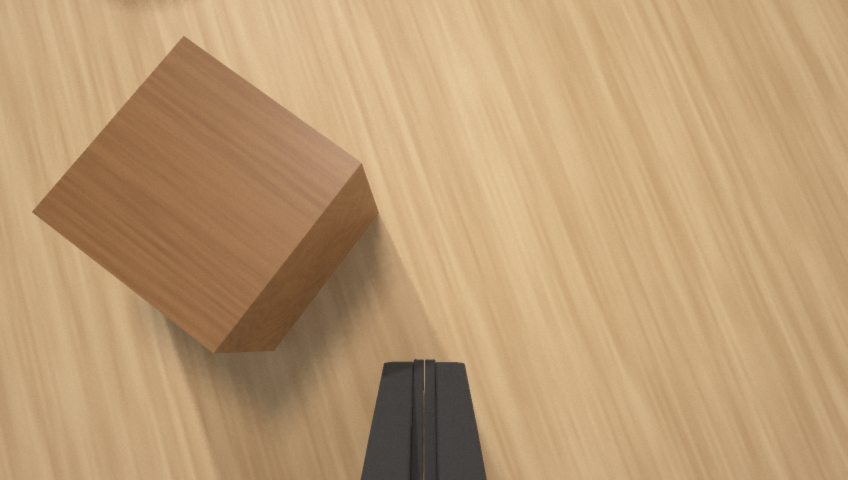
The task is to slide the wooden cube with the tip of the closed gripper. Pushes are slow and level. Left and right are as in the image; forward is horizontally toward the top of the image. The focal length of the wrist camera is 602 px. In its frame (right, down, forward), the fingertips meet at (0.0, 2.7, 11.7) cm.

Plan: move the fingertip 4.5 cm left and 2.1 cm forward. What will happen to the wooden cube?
It slides, and turns clockwise by about 45° (seen from above).

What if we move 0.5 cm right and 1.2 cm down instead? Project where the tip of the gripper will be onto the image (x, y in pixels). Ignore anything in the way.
(446, 374)
